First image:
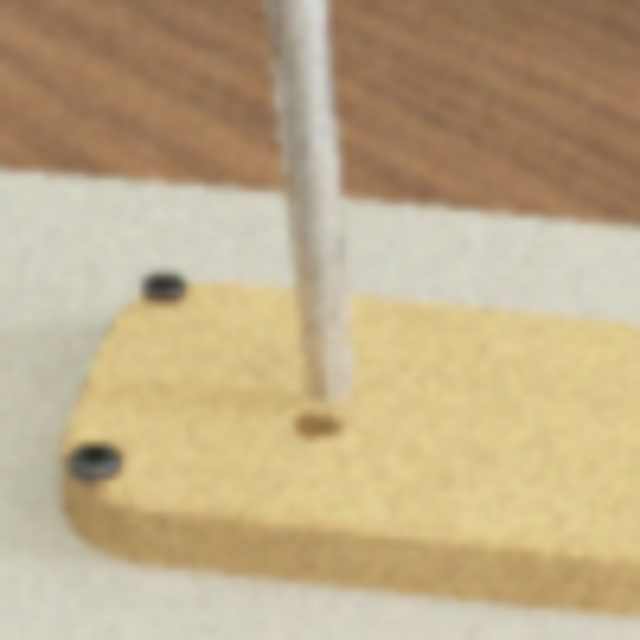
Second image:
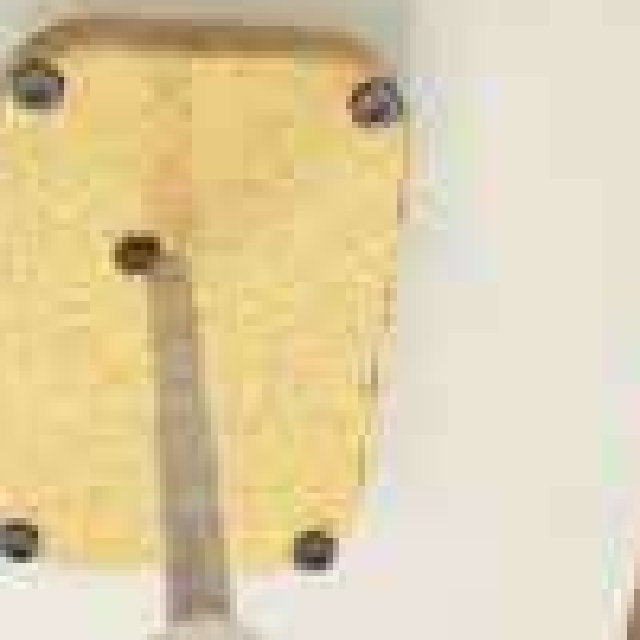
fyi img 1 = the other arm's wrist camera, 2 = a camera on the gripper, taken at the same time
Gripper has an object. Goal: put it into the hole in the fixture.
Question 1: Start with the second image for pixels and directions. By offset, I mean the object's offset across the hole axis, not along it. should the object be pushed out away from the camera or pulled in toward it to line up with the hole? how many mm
pulled in toward the camera, 1.7 mm
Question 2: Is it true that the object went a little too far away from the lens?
Yes
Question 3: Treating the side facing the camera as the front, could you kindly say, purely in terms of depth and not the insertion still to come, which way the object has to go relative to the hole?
Toward the front
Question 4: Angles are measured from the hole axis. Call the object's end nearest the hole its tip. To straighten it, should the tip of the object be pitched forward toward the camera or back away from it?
The tip should be pitched forward toward the camera.
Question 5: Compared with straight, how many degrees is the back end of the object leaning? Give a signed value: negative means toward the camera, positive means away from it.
-7°
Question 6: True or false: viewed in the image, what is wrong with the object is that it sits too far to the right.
True
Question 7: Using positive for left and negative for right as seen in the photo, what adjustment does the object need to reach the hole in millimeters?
+3.7 mm
